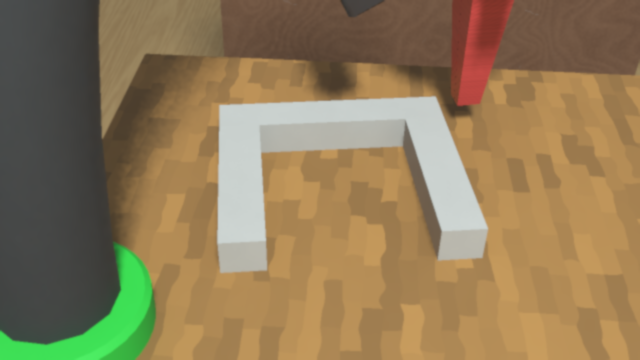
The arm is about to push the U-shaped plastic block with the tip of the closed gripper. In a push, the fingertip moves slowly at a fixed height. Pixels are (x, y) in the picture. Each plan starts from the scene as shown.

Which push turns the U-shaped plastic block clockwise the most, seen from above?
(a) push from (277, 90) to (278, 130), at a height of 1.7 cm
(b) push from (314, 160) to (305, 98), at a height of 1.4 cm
(b)

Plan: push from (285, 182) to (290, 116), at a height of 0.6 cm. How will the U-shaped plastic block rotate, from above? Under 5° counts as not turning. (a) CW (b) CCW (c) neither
a

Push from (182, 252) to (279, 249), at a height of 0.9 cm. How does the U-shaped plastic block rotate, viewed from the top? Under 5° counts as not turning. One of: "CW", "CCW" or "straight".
CCW
